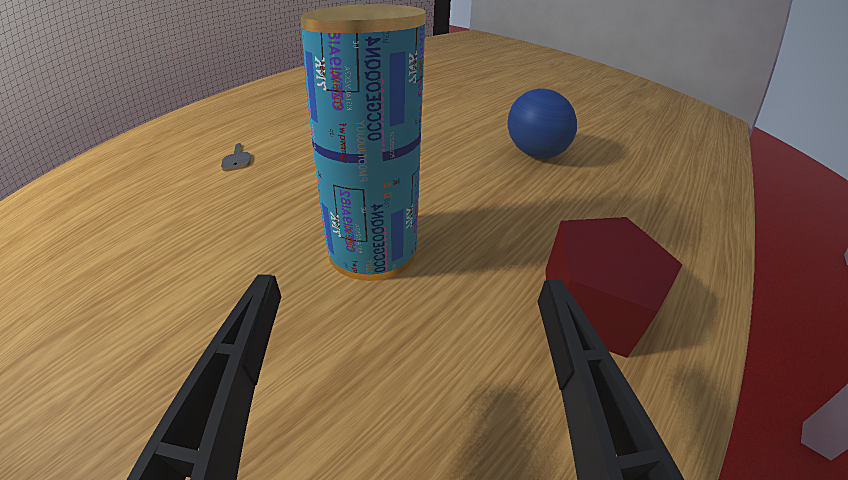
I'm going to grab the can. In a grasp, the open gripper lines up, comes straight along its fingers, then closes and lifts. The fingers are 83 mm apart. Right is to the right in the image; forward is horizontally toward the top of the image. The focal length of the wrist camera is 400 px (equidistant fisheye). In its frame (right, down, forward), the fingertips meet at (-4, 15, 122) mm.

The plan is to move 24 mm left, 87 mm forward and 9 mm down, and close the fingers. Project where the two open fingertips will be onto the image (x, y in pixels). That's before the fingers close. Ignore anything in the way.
(285, 169) and (450, 170)

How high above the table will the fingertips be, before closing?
58 mm

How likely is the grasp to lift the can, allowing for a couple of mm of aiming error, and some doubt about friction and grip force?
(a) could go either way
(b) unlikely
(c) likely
a
